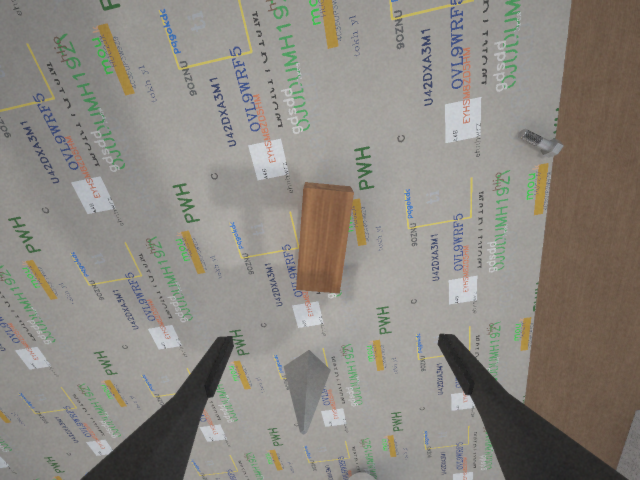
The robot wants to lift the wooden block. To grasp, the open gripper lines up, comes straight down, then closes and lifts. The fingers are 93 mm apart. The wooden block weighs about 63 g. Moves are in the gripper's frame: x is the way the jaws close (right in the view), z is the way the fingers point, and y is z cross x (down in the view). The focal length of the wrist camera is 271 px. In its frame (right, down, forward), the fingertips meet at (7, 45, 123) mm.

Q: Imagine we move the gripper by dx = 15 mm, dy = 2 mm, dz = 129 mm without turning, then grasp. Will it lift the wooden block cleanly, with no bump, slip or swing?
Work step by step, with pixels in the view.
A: Open fingertips: (292, 239) and (396, 238)
Their height above the table: 16 mm
Way in: clear.
The fingers overlap it by 11 mm from their tips.
Width at the pads: 40 mm
Once gripped, the pads press on it about 5° from head-on.
Weight: about 63 g
Center of mass: (322, 239), 1 mm horizontally from the middle of where it's gripped
The pads can hold that.
Answer: Yes.

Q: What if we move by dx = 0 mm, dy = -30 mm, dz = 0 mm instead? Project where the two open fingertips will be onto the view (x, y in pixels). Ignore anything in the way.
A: (223, 282) and (448, 280)

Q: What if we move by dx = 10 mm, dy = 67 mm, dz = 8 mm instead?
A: (270, 423) and (433, 422)

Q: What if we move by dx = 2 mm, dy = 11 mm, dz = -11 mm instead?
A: (235, 378) and (449, 376)

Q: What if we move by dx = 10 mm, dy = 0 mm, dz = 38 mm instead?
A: (269, 293) and (428, 292)
